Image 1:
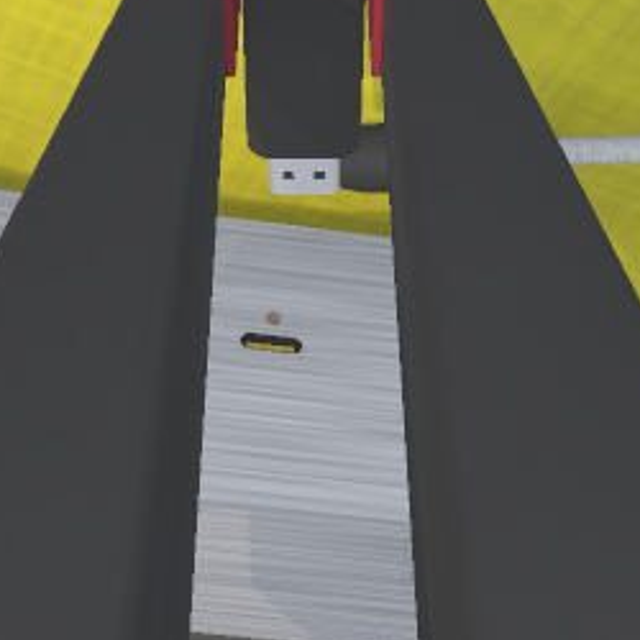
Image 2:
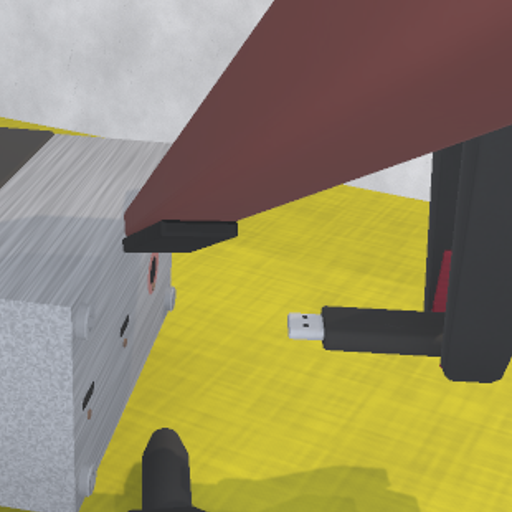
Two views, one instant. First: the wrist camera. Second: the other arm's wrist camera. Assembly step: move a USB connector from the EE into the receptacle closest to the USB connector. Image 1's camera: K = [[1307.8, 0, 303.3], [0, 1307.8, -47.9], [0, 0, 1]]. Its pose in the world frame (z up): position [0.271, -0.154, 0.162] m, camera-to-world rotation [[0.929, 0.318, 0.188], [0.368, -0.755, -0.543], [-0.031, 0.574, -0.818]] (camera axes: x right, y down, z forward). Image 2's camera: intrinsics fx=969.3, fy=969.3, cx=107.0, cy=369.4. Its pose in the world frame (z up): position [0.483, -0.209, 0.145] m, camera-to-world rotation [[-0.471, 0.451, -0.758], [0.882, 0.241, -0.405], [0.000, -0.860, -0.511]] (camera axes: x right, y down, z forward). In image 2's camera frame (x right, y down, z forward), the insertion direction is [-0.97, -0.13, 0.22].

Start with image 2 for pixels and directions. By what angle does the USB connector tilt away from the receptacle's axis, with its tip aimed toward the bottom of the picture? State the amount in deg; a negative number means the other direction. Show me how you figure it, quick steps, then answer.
Tip at (288, 325)
30 mm back along its center line: (437, 334)
If it were straight, that would be at (439, 343)
The difference has a component of 9.2 px toward the top of the picture
At about 4.97 px/mm, that's 9.2 / 4.97 = 1.9 mm
Its rear end leans asin(1.9 / 30) = 4° that way, so its tip points toward the bottom of the picture
=> 4
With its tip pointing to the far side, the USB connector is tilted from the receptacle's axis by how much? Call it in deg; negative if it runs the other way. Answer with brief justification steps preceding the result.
If it were straight, the USB connector would be seen about 88° from end-on
It's seen about 95° from end-on
Its rear end leans 95 - 88 = 7° to the far side, so its tip points to the near side
=> -7
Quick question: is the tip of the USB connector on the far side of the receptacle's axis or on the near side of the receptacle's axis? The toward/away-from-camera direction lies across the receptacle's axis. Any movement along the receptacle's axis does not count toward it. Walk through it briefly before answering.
Image 2: tip at (288, 325), receptacle at (124, 326)
Image 1: tip at (303, 188), receptacle at (271, 343)
Let g be the gap along the axis, d the offset away from image 2's camera, and s the offset downward in image 2
s ≈ -4.2 mm
In image 2 it looks 33.6 mm out along the axis: 0.98 g + 0.2 d = 33.6
In image 1 it looks 0.2 mm across the axis (right is positive): -0.93 d + 0.37 s = 0.2
Solving: g = 34.7 mm, d = -1.9 mm
=> near side
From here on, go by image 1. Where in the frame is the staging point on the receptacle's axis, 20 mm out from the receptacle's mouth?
(291, 243)
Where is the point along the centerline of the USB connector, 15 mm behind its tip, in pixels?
(303, 91)
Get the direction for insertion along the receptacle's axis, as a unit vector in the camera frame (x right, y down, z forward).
[-0.14, 0.81, 0.57]
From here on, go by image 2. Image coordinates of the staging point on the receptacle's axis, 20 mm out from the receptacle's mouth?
(216, 337)
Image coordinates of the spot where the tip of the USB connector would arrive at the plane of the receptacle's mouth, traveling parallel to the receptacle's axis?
(125, 306)
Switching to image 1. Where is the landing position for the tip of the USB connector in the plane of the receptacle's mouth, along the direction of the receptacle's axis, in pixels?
(267, 371)
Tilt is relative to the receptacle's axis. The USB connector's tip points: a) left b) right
b
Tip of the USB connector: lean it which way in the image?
Left
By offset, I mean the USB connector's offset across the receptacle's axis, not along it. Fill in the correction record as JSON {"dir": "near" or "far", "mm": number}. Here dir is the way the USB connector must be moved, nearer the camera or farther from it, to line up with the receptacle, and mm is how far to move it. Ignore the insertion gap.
{"dir": "far", "mm": 4.6}
